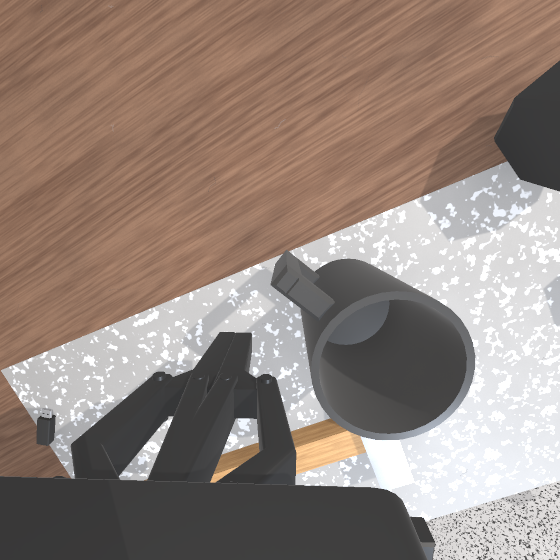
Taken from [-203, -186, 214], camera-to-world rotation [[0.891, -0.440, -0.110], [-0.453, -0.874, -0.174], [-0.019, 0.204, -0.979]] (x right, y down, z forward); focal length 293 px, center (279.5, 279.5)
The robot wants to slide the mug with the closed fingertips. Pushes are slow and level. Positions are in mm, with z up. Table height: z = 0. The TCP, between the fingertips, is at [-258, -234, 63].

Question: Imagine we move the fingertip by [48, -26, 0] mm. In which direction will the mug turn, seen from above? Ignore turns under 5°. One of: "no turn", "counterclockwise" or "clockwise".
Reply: counterclockwise

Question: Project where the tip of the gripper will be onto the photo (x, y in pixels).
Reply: [334, 346]

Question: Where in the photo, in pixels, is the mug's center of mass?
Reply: [352, 318]
